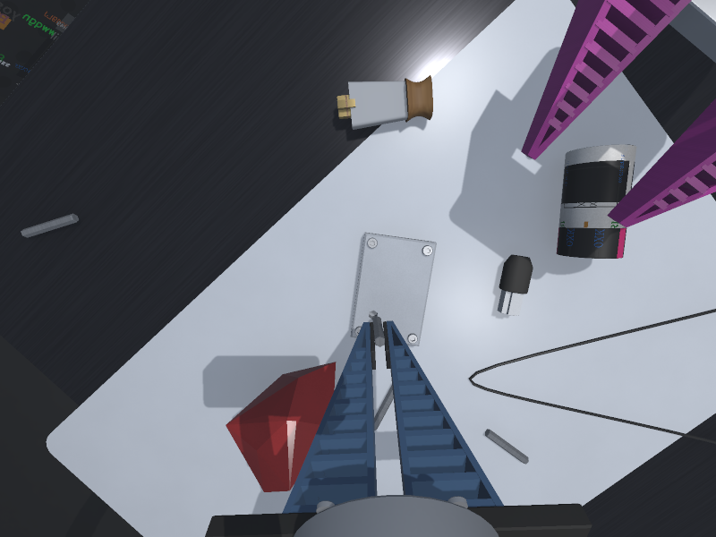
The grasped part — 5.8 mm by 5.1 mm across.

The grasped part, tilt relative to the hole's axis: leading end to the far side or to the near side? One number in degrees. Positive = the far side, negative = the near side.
0
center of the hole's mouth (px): [373, 315]
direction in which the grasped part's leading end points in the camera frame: [0.01, -0.15, 0.99]
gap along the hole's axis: 8.5 mm
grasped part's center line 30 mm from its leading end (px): [379, 337]
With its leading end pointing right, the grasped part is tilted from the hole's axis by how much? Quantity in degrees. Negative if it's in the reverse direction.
0
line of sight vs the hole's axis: 17°
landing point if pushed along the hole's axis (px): [376, 316]
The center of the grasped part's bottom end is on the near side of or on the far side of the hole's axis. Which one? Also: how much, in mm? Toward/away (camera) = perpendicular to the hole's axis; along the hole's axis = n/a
far side, 0.9 mm
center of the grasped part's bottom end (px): [376, 320]
